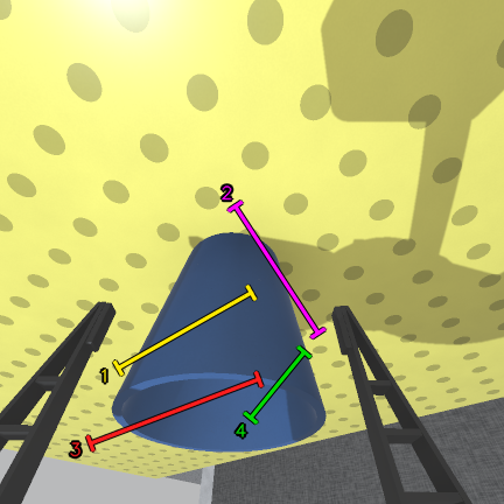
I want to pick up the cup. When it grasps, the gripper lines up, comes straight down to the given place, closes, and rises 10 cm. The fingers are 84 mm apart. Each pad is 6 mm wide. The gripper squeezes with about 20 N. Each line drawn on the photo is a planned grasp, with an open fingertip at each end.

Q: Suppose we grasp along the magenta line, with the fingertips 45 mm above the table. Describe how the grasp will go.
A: A finger catches its edge, and pushes it aside.
